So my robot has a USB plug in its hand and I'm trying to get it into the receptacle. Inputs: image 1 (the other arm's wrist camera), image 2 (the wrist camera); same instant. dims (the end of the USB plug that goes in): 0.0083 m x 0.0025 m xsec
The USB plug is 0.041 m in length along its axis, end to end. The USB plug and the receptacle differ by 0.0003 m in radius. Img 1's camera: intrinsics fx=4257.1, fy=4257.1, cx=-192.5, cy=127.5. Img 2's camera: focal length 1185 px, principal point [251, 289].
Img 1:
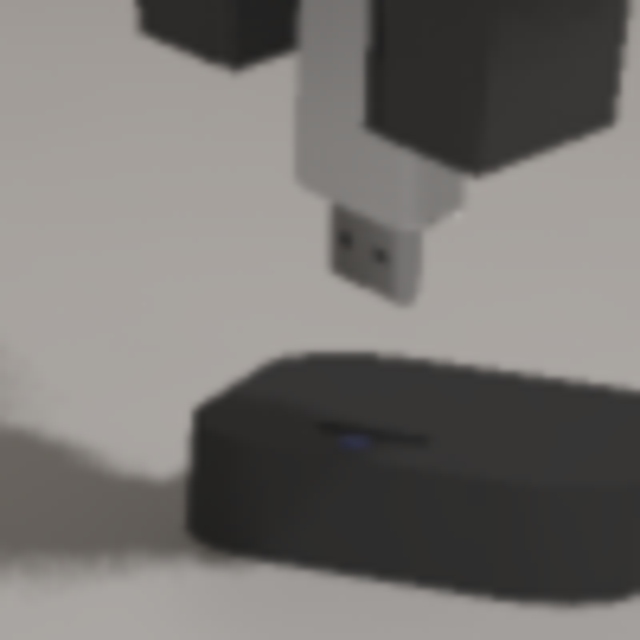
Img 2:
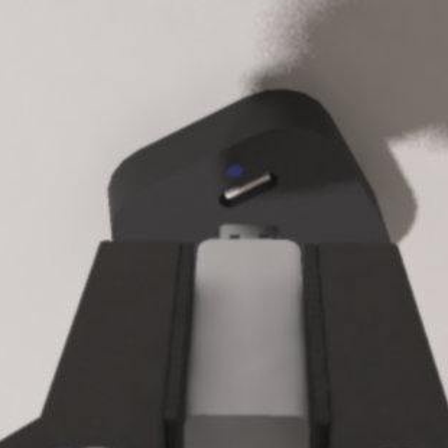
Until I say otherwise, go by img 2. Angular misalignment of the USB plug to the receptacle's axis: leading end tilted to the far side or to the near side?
Far side
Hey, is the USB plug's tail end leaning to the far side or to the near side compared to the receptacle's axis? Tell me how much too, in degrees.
Near side, 13°
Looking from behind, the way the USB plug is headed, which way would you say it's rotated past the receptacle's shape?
Clockwise.
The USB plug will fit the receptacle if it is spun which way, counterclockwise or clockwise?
counterclockwise
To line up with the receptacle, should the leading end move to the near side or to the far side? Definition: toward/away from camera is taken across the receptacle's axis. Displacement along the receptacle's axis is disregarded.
Far side
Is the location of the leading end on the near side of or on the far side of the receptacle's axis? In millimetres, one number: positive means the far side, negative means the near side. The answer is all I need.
-3.2
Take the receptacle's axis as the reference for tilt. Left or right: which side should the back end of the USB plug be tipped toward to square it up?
Right
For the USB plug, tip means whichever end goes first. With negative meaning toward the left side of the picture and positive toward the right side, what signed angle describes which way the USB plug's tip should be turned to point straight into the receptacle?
-6°
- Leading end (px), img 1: [373, 284]
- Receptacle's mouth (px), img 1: [372, 434]
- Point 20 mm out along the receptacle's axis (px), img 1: [392, 168]
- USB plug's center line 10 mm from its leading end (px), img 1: [379, 158]
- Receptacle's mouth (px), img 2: [248, 190]
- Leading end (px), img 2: [249, 232]
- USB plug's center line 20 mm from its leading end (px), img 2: [248, 319]
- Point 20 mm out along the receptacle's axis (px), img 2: [271, 291]
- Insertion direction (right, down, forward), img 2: [-0.14, -0.69, 0.71]
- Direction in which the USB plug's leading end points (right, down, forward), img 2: [0.00, -0.54, 0.84]
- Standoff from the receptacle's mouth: 11.9 mm
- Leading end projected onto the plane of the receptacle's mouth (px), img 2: [236, 174]
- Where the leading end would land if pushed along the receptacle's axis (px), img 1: [361, 443]
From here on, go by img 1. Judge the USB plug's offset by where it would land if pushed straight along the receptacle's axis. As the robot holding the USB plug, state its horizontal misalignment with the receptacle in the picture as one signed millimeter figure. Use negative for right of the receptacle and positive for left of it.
+0.8 mm
